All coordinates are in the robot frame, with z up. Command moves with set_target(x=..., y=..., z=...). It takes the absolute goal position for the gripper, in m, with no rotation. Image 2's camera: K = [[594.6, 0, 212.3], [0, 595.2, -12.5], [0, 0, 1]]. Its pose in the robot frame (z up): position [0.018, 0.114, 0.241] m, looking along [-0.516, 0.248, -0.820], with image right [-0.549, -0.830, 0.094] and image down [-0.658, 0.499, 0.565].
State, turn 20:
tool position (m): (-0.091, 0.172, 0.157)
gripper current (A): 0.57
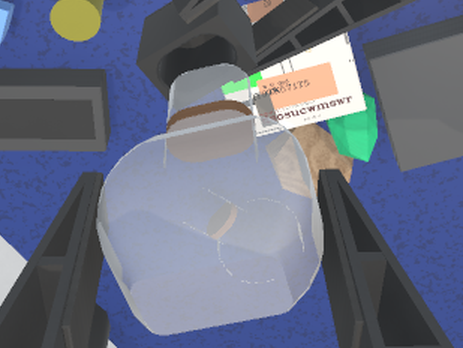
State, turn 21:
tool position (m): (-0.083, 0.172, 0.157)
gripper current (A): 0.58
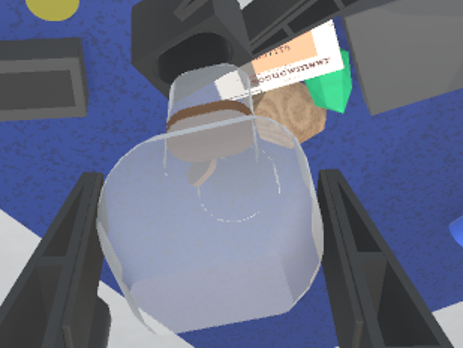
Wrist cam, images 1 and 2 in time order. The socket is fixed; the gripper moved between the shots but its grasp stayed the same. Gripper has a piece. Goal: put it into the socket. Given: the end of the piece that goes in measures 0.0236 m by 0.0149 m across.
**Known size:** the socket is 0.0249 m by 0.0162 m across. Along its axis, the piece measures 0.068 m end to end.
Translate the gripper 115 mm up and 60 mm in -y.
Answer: set_target(x=-0.083, y=0.112, z=0.272)
